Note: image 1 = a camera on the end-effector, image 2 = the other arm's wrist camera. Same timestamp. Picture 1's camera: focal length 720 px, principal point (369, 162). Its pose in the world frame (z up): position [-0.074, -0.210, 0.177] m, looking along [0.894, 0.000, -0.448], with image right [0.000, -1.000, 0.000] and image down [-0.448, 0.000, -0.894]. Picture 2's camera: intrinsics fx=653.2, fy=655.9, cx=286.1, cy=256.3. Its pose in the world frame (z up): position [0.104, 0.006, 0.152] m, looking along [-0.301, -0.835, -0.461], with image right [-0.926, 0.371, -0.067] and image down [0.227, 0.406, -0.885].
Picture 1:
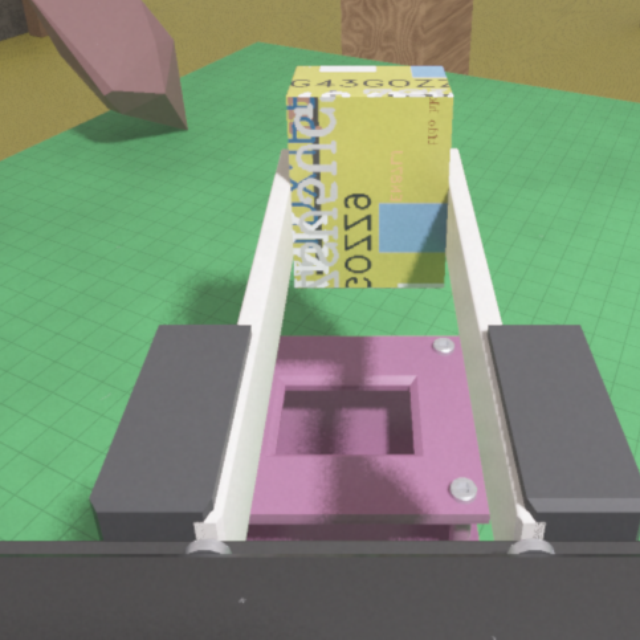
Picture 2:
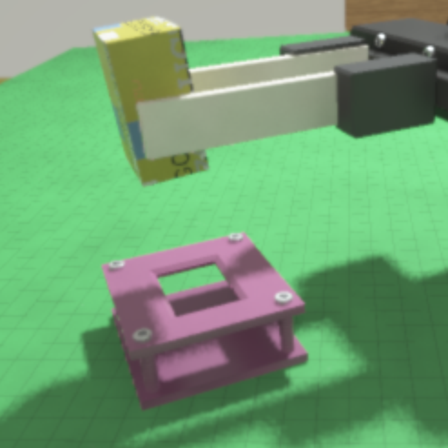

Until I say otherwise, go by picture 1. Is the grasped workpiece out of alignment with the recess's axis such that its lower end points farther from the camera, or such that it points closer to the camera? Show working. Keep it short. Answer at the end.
Lower end at (369, 262)
30 mm back along its center line: (369, 144)
If it were straight, that would be at (369, 148)
The difference has a component of 4.1 px farther from the camera
At about 1.95 px/mm, that's 4.1 / 1.95 = 2.1 mm
Its top leans asin(2.1 / 30) = 4° that way, so its lower end points closer to the camera
=> closer
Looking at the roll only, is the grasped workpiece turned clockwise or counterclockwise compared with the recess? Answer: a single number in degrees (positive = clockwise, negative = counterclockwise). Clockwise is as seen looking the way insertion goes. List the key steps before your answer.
Across its lower end, its midline runs from (299, 262) to (439, 262)
Matched to the recess, that would run from (299, 262) to (439, 262)
So it's rolled about 0°
=> 0
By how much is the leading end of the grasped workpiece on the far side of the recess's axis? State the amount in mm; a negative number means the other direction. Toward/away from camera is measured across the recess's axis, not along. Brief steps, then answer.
Picture 1: lower end at (369, 262), recess at (346, 413)
Picture 2: lower end at (165, 163), recess at (196, 283)
Let g be the gap along the axis, d the offset away from picture 1's camera, and s the offset to the right in picture 1
s ≈ 6.2 mm
In picture 1 it looks 33.5 mm out along the axis: 0.7 g + 0.72 d - 0.02 s = 33.5
In picture 2 it looks 42.1 mm out along the axis: 0.88 g - 0.1 d + 0.47 s = 42.1
Solving: g = 44.9 mm, d = 3.1 mm
=> 3.1
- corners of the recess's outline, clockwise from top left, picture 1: (284, 380), (410, 380), (414, 449), (274, 449)
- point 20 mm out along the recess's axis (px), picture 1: (344, 353)
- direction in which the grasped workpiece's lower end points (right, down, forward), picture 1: [0.00, 0.92, 0.38]
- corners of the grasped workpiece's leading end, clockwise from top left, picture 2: (125, 158), (185, 143), (209, 169), (143, 187)
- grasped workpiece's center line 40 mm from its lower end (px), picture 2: (137, 44)
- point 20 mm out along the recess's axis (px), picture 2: (188, 234)
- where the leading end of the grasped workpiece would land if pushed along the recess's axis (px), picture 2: (184, 278)
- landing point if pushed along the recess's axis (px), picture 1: (369, 404)
